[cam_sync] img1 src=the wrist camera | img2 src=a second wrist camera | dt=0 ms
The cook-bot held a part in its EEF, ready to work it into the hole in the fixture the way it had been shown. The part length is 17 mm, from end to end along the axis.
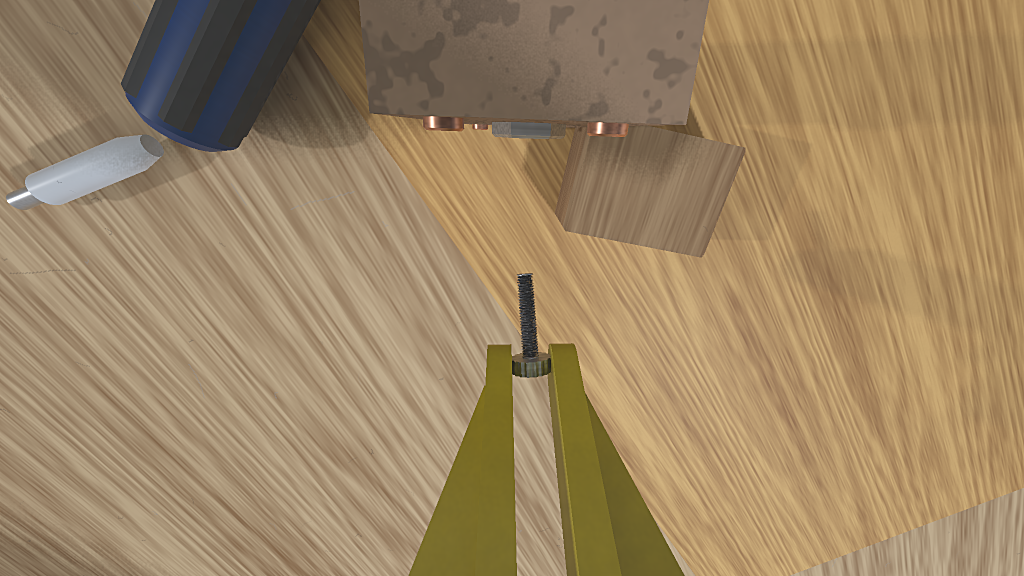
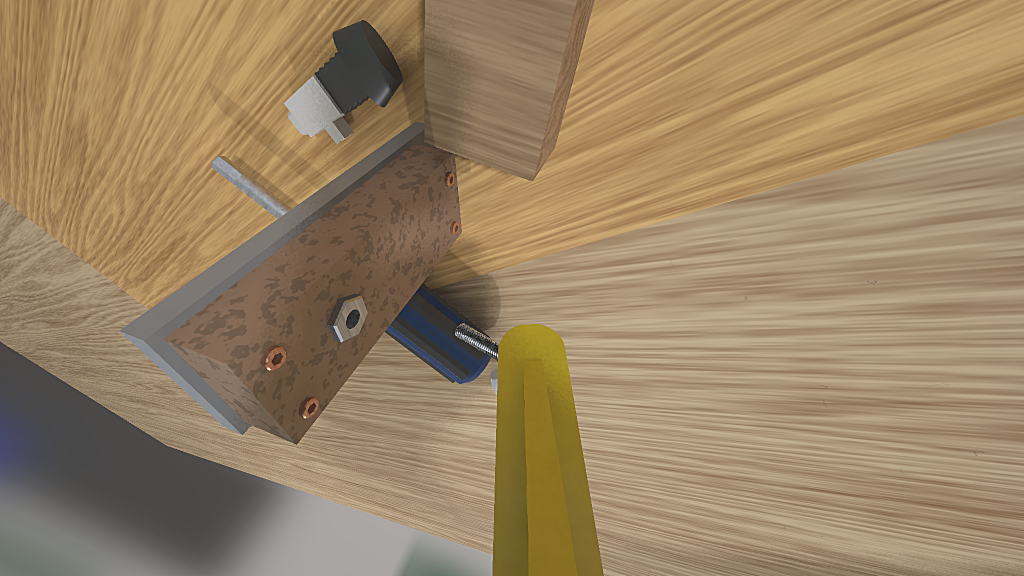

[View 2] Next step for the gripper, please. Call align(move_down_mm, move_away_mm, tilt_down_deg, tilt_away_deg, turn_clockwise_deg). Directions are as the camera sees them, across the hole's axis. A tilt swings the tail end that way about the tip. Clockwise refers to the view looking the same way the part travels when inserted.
align(4.4, -2.0, -11, 15, 0)
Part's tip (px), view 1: [524, 273]
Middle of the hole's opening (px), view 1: [528, 137]
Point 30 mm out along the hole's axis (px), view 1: [519, 327]
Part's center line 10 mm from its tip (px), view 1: [528, 330]
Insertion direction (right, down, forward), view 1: [0.03, -0.93, -0.37]
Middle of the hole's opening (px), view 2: [353, 319]
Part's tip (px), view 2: [460, 329]
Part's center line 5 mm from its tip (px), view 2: [478, 340]
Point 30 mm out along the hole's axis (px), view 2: [488, 362]
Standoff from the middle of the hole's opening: 22.0 mm
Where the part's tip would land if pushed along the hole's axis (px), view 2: [366, 300]
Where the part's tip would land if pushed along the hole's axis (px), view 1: [531, 137]
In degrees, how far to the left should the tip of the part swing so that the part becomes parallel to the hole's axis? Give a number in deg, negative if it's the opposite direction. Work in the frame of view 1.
-6.8
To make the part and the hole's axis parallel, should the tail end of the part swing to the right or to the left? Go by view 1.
Left
